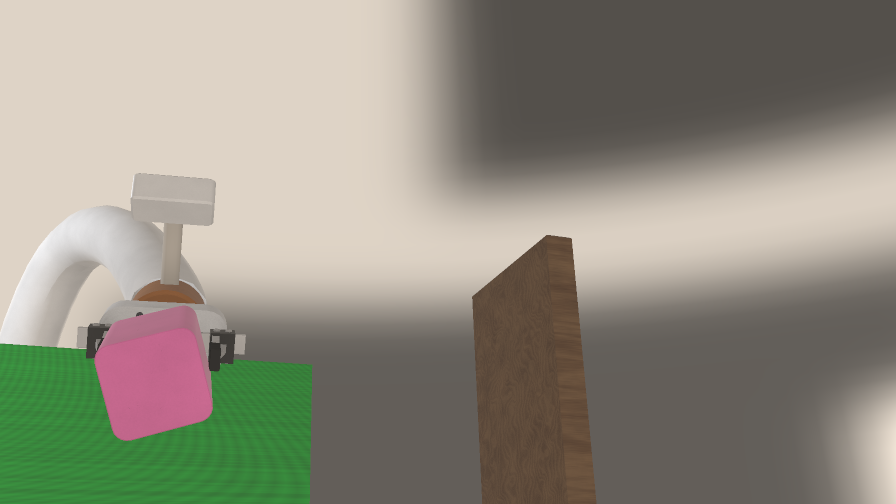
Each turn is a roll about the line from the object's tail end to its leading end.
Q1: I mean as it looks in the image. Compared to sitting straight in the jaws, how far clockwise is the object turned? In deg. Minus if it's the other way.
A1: -17
